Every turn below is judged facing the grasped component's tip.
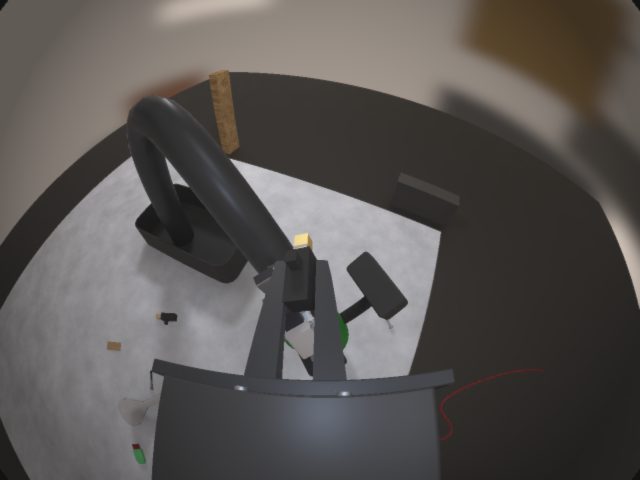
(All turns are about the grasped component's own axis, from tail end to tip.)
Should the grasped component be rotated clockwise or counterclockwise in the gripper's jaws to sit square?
Counterclockwise
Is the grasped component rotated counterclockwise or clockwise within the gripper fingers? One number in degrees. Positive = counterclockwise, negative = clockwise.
-16
